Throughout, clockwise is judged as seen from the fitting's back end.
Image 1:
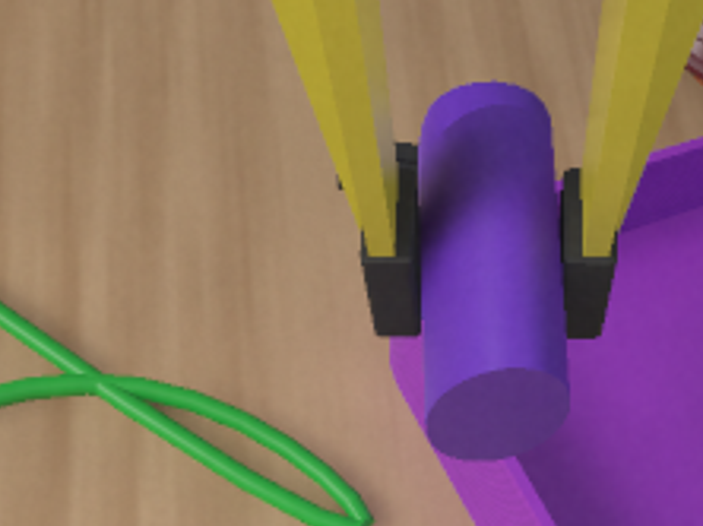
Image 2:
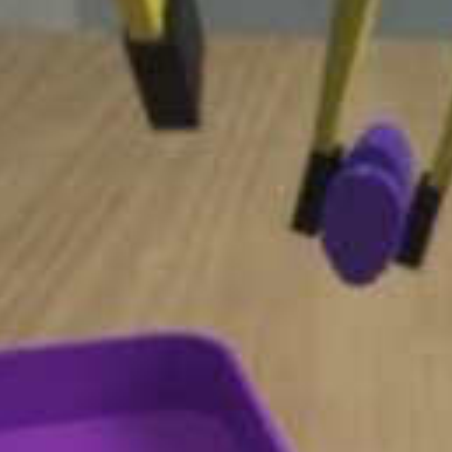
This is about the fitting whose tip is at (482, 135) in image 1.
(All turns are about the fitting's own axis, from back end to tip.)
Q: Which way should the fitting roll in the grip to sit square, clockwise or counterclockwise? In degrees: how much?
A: Counterclockwise, 9 deg

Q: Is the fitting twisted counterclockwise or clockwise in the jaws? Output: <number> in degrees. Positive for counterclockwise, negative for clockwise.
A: -9
